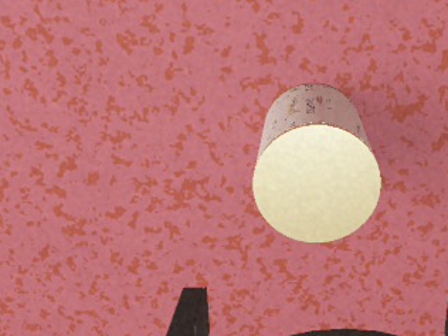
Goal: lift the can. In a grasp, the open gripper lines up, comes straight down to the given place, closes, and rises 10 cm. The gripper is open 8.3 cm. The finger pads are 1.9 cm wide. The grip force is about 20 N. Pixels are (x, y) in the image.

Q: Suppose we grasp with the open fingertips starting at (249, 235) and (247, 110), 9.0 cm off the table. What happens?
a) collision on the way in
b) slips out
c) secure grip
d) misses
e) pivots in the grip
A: b
